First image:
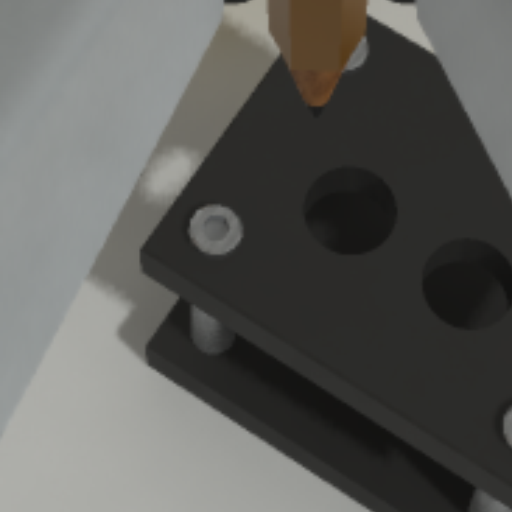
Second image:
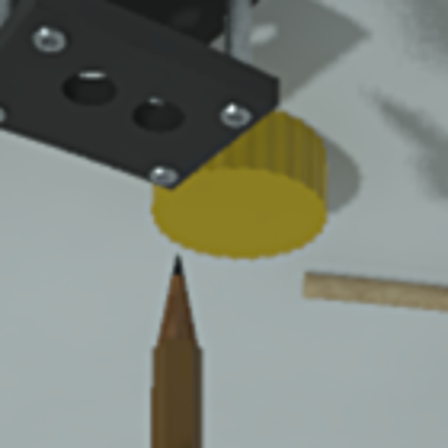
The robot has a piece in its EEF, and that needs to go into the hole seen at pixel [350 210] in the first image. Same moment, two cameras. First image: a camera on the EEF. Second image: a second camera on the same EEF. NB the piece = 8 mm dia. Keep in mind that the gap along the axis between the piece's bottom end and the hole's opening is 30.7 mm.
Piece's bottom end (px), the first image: (315, 112)
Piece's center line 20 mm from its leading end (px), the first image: (317, 16)
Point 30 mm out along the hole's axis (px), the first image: (370, 89)
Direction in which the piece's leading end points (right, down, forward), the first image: [-0.01, 0.51, 0.86]
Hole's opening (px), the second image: (158, 116)
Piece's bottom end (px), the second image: (178, 256)
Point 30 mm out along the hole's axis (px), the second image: (148, 259)
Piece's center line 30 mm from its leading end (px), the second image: (176, 426)
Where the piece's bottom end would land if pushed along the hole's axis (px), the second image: (186, 108)
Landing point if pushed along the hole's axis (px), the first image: (301, 234)

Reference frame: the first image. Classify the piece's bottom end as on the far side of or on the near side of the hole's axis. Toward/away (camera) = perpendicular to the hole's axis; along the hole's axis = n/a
Near side

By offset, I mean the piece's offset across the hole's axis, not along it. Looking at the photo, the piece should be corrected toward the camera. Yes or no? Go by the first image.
No

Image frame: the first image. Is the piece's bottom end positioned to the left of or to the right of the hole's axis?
Left

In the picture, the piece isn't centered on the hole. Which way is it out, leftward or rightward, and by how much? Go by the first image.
Leftward, 5 mm

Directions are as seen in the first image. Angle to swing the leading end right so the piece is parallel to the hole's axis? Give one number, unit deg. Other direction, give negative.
-2

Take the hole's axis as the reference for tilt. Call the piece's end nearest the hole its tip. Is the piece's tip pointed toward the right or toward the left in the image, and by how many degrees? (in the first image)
Toward the right, 2°
